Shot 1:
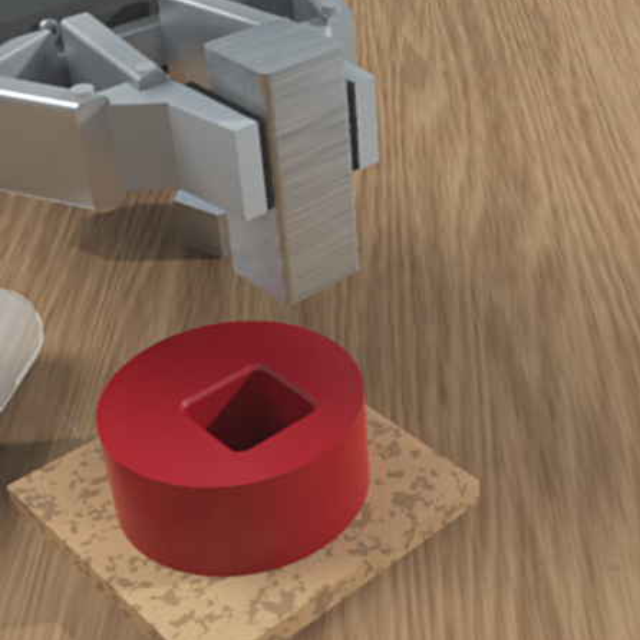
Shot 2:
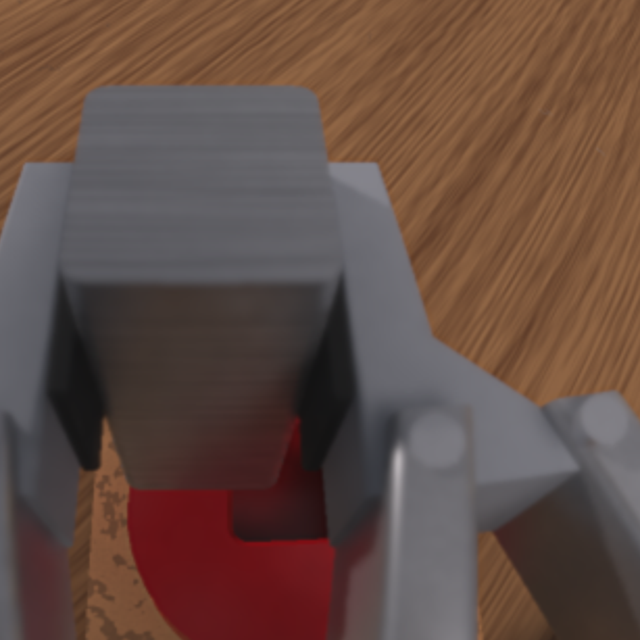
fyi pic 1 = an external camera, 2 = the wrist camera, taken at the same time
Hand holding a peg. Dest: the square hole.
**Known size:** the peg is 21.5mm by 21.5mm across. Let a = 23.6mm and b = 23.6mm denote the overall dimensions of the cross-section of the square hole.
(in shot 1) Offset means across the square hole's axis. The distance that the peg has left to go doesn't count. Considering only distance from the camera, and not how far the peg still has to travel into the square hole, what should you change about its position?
Move it closer to the camera
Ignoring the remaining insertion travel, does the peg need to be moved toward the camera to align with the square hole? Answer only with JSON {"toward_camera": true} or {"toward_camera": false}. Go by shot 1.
{"toward_camera": true}
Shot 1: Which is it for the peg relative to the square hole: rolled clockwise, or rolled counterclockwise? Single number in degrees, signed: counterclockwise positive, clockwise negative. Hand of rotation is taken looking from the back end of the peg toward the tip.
0
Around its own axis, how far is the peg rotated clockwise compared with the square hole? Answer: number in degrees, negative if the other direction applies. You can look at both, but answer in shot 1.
0
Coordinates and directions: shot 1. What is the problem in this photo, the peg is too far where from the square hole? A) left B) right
B
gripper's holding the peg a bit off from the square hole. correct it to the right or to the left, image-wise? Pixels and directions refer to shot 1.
to the left
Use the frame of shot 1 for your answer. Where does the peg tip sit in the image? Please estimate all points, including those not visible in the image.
(296, 269)
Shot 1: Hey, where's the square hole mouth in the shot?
(248, 406)
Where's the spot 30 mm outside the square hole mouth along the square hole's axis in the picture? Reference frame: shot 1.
(234, 302)
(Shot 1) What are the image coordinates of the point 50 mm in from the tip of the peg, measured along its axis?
(276, 70)
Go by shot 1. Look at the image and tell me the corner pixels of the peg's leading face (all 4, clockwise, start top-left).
(230, 269), (303, 234), (362, 268), (288, 306)
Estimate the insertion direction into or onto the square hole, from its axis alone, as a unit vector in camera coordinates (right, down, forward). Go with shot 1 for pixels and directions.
[-0.02, 0.83, 0.56]
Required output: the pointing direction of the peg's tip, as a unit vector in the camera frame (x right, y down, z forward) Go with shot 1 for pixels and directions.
[-0.02, 0.83, 0.56]
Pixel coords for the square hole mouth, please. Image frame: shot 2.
(295, 479)
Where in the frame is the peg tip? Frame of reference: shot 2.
(201, 421)
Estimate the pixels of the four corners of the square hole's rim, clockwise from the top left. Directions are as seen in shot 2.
(230, 422), (352, 419), (363, 535), (233, 541)
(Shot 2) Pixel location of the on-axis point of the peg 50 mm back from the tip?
(201, 215)
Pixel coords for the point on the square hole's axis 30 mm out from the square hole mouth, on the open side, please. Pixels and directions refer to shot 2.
(318, 422)
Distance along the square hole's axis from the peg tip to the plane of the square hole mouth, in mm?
31 mm
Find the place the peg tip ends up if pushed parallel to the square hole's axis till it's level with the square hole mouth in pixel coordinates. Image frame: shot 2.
(201, 479)
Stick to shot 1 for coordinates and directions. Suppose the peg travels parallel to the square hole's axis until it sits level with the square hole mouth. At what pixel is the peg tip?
(306, 374)
